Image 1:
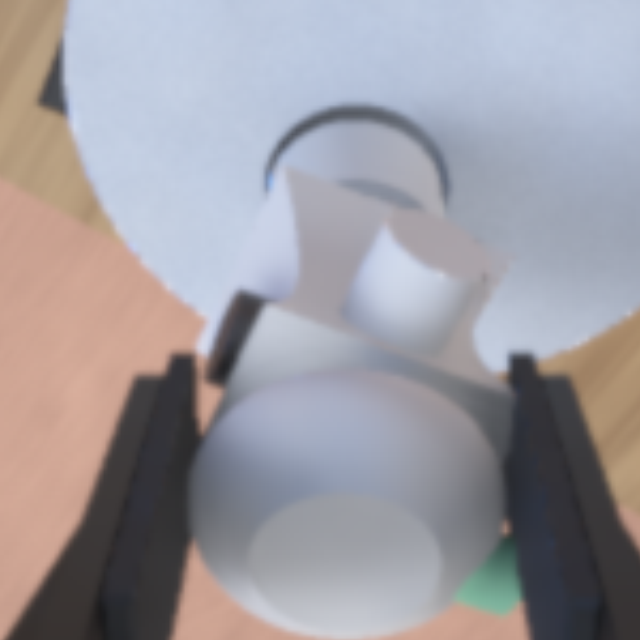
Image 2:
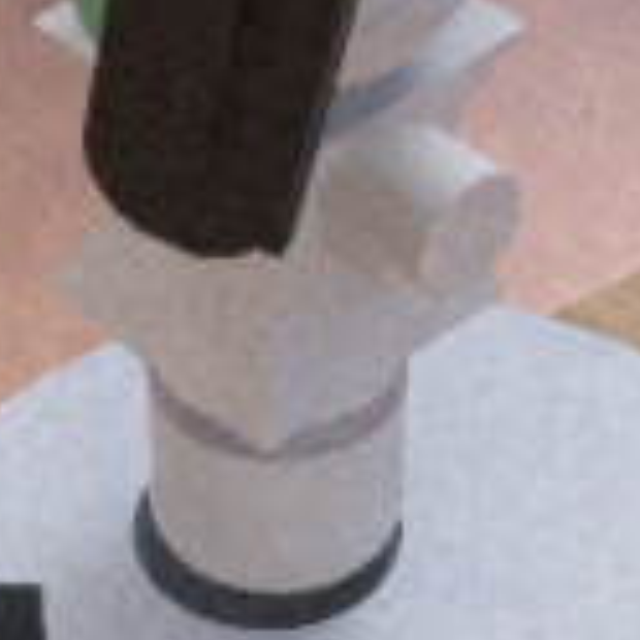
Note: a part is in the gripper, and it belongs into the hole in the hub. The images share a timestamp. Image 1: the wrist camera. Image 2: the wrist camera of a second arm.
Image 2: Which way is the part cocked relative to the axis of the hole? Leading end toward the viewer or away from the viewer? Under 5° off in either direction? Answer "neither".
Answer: neither
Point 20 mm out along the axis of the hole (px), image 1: [355, 280]
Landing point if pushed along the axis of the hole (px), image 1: [355, 183]
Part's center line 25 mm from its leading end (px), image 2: [278, 263]
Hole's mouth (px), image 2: [267, 527]
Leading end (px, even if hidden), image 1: [354, 195]
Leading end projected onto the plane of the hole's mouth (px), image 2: [275, 528]
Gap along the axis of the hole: 0.0028 m
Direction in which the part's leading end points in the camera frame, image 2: [-0.02, 0.77, 0.64]
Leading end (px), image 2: [276, 504]
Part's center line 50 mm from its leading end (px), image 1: [347, 482]
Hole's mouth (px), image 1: [356, 188]
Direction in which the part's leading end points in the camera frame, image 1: [0.05, -0.46, 0.89]
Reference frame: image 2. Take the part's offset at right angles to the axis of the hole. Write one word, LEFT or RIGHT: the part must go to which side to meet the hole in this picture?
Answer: LEFT
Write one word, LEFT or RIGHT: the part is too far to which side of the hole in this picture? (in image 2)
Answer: RIGHT
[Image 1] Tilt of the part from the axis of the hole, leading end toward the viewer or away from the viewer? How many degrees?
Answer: Toward, 1°
